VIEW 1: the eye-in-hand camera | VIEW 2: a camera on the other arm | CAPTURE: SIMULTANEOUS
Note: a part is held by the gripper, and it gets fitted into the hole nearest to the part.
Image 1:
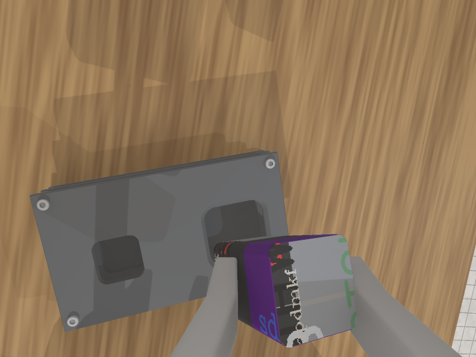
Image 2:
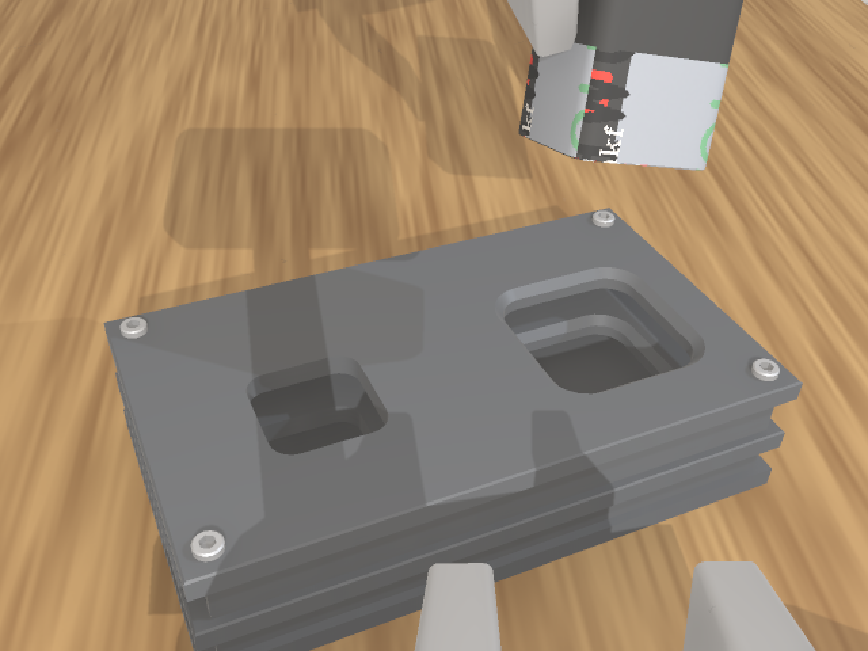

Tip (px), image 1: [246, 272]
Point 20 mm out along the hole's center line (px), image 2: [611, 249]
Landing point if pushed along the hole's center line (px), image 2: [578, 337]
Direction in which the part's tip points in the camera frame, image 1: [-0.38, 0.18, 0.91]
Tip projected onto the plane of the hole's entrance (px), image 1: [227, 239]
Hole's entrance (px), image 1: [237, 233]
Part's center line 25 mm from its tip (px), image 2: [635, 12]
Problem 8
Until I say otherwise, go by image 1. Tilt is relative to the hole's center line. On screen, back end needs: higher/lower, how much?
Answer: Lower, 16.9°
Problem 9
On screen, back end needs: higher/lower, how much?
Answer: Lower, 16.9°
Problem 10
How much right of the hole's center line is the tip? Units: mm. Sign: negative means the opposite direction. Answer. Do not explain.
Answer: -5.8
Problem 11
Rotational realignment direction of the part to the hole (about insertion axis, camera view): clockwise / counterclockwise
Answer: counterclockwise
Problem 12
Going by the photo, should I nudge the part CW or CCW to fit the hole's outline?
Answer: Nudge it 7.3° CCW.
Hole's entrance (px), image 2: [597, 325]
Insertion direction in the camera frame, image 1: [-0.20, -0.12, 0.97]
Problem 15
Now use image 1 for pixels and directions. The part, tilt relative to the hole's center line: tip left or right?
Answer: Left
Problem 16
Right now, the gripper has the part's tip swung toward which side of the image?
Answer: Left
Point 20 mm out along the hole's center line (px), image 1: [246, 245]
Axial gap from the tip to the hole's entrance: 45.0 mm
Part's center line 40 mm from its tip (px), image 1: [298, 283]
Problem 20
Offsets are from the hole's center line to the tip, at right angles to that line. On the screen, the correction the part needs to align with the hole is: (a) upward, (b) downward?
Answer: (a) upward
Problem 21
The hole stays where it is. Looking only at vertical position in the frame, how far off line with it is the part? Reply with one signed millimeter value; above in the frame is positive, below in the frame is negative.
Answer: -3.0 mm
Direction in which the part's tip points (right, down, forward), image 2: [-0.13, 0.94, 0.32]
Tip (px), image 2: [608, 151]
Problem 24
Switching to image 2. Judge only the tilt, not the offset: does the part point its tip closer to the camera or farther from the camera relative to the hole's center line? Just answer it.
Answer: Closer
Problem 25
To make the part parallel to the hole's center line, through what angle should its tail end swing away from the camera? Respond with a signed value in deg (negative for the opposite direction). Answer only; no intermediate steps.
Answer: -20.2
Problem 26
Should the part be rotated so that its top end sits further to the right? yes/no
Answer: no
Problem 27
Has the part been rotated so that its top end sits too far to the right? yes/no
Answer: yes
